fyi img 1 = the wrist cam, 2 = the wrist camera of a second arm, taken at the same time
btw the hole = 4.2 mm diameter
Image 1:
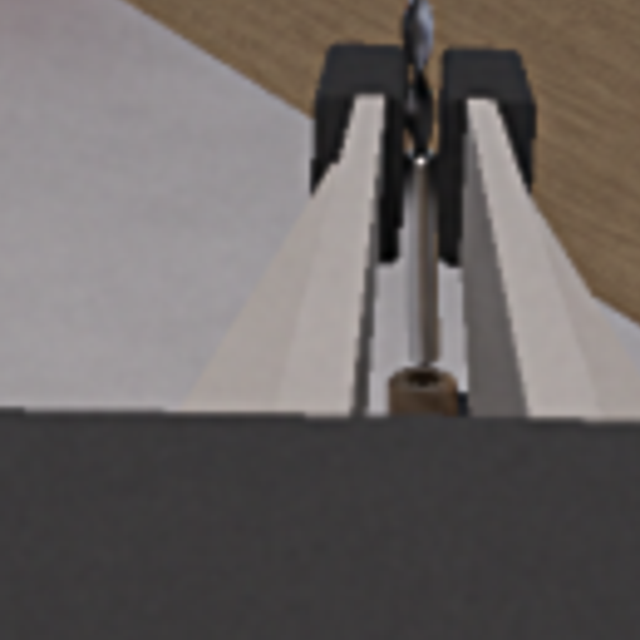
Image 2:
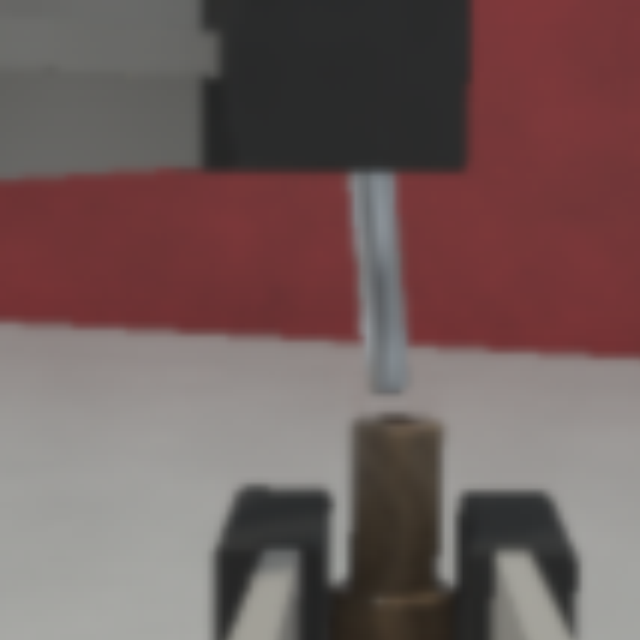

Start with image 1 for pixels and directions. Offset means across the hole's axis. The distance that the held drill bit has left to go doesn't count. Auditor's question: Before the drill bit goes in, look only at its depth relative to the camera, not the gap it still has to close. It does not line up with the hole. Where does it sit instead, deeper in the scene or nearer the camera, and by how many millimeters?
Nearer the camera, 1.1 mm
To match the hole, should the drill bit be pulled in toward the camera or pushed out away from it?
Pushed out
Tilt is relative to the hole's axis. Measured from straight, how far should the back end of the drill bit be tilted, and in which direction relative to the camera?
5°, away from the camera
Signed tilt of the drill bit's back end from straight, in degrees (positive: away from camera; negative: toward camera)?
-5°
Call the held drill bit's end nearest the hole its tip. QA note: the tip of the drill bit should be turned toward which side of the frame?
Left
